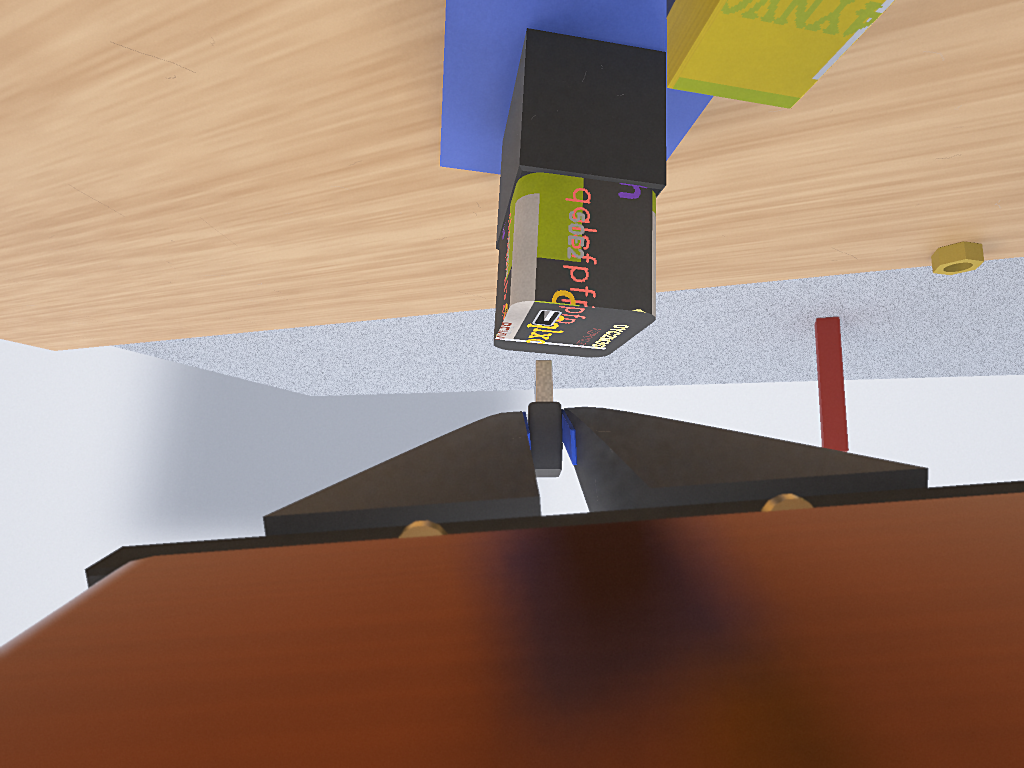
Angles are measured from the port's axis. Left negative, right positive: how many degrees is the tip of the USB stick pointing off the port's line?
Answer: -4°
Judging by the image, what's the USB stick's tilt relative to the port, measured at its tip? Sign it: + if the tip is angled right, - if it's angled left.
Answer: -4°
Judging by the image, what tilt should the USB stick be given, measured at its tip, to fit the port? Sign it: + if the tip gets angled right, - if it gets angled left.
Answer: 4°
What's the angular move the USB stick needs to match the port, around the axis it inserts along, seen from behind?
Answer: 9 degrees clockwise
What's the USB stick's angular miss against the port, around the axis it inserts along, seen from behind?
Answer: 9 degrees counterclockwise
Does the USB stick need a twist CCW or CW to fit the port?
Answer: It needs a 9° twist CW.
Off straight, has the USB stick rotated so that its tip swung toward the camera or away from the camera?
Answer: Away from the camera
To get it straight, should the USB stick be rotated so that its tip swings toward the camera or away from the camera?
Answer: Toward the camera
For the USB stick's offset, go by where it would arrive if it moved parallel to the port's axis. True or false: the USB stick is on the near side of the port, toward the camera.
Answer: True
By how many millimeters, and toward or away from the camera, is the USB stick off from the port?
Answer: 8 mm toward the camera.
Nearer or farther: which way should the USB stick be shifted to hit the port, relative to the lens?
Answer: Farther
